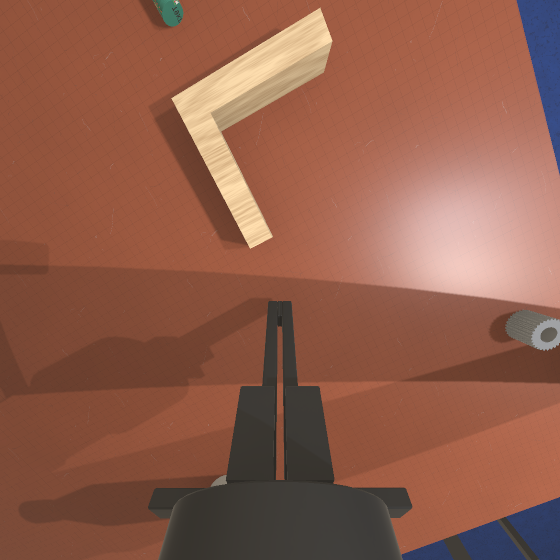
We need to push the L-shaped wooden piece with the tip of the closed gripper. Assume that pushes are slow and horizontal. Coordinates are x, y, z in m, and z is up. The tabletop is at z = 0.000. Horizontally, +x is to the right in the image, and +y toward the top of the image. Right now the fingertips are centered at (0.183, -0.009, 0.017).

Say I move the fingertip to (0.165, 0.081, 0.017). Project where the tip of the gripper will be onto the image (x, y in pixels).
(256, 200)

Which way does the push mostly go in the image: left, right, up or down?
up

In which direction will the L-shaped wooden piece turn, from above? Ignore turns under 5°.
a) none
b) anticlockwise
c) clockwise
a
